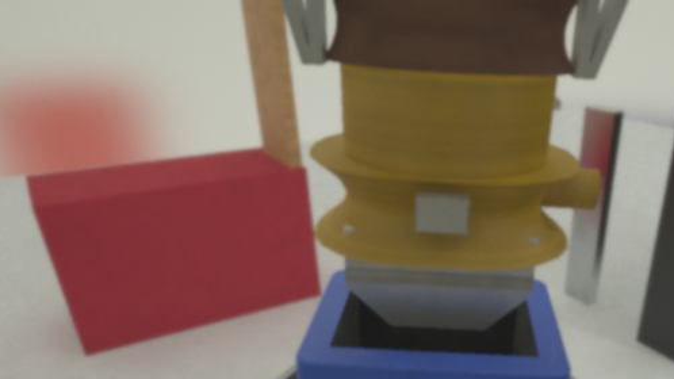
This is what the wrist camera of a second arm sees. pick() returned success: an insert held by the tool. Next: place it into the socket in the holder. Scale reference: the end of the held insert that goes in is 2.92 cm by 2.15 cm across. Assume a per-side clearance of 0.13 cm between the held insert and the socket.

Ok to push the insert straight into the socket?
Yes. It's lined up and straight, so slide it straight in.
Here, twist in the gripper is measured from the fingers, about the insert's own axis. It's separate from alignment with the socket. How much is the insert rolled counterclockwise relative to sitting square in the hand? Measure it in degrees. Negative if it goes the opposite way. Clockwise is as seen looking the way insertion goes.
-2.0
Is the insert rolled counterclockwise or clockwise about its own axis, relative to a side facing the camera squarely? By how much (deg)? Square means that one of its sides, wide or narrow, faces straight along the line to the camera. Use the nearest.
Clockwise, 0.6°
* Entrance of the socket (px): (437, 314)
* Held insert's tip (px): (438, 312)
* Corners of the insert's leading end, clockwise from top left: (397, 295), (481, 299), (483, 330), (391, 325)
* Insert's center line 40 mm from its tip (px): (449, 70)
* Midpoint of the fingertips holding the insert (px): (449, 70)
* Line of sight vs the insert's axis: 62.2°
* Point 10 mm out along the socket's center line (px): (439, 262)
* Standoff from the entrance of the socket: 0.2 mm
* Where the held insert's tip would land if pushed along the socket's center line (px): (438, 312)
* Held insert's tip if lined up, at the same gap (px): (437, 313)
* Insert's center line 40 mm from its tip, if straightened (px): (449, 70)
